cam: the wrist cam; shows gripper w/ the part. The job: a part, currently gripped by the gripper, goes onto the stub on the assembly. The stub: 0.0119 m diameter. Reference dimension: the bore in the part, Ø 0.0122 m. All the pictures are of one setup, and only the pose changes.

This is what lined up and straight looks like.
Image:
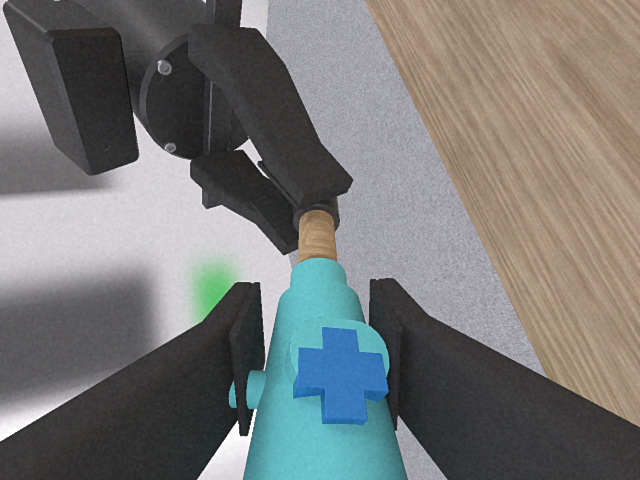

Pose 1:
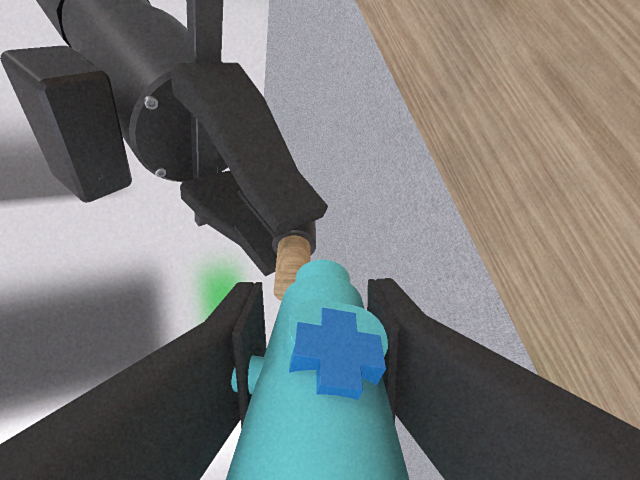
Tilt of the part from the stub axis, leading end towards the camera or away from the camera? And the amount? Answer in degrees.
9.2 degrees away
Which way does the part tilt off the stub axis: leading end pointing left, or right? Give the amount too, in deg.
3.3 degrees right
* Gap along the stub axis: 2 mm

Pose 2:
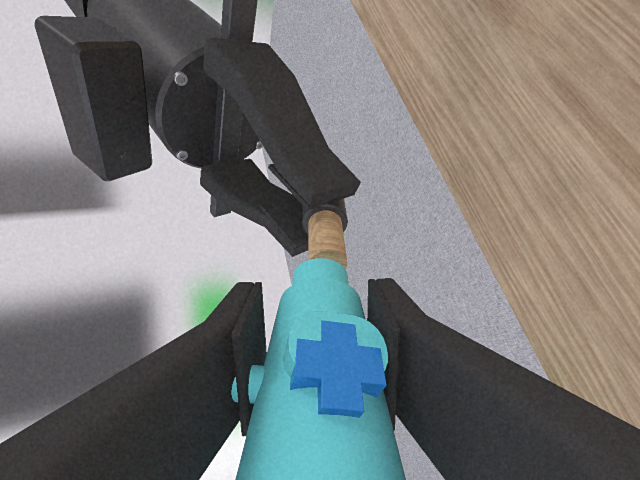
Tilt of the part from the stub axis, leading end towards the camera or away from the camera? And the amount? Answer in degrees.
0.3 degrees towards
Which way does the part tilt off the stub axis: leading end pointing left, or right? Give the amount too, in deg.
1.7 degrees right
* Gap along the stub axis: 5 mm

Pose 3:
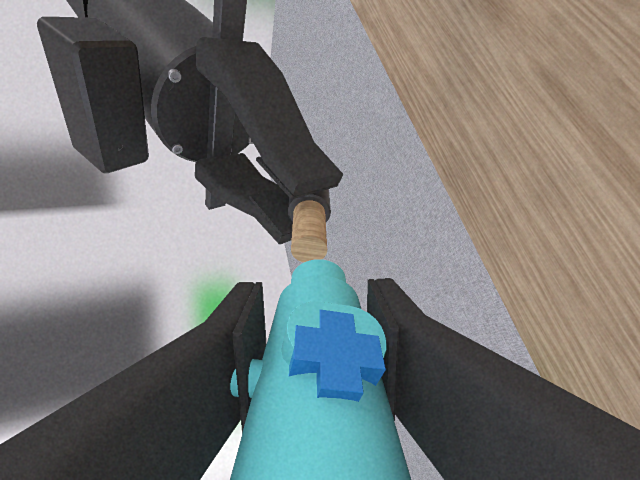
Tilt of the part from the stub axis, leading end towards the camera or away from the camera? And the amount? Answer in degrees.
5.2 degrees away
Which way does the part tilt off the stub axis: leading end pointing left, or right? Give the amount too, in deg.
0.7 degrees right
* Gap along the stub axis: 13 mm

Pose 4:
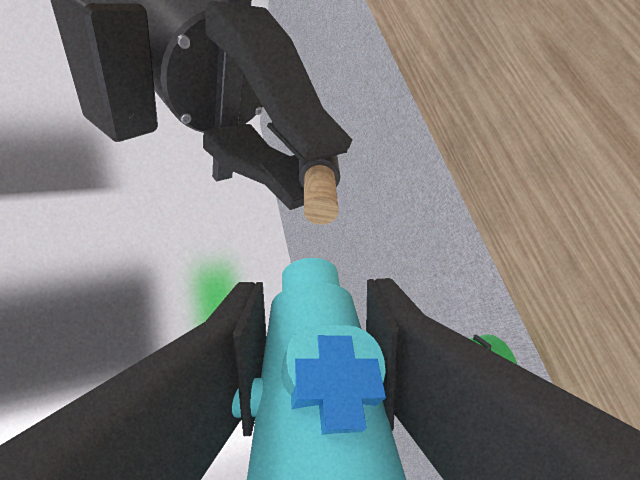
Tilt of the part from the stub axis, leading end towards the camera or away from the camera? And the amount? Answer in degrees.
3.9 degrees towards
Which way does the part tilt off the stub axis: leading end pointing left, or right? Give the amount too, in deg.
3.1 degrees left
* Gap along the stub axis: 25 mm

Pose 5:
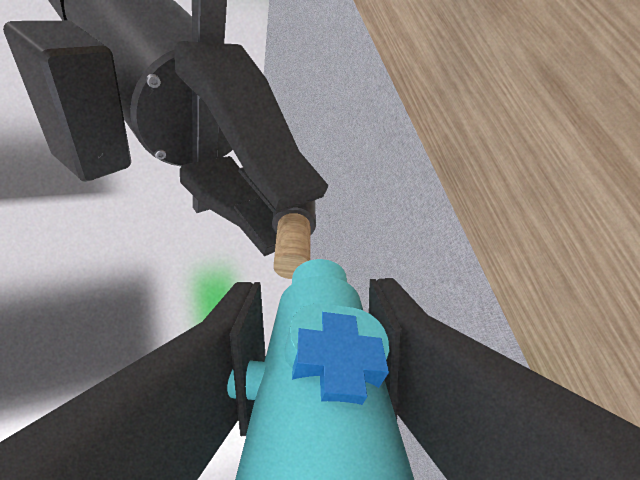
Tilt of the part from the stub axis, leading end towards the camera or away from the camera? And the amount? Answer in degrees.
6.3 degrees away
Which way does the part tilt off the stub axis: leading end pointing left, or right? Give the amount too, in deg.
0.9 degrees right
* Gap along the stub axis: 8 mm

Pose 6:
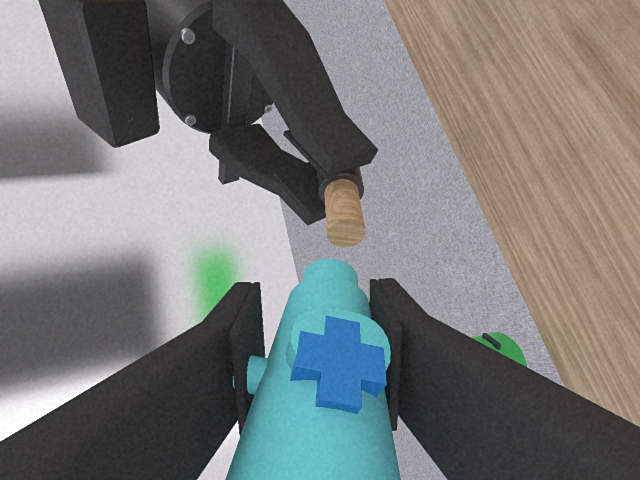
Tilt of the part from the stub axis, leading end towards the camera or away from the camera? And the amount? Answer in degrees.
8.7 degrees away
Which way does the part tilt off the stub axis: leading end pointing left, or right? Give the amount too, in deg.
5.6 degrees right
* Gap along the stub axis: 12 mm

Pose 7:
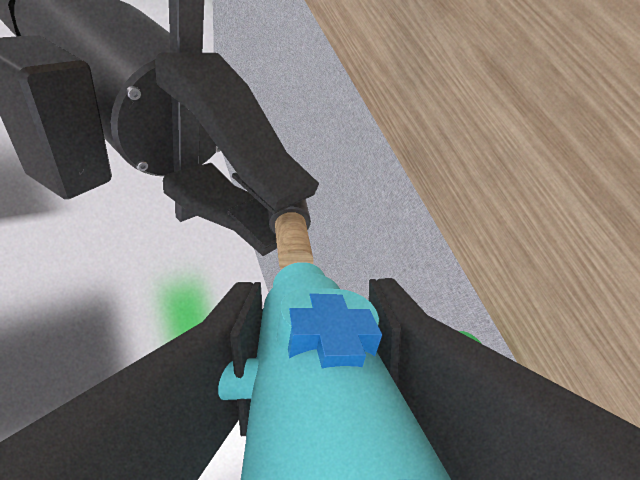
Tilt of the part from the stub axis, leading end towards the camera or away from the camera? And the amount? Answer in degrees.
15.5 degrees away
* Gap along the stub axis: 14 mm
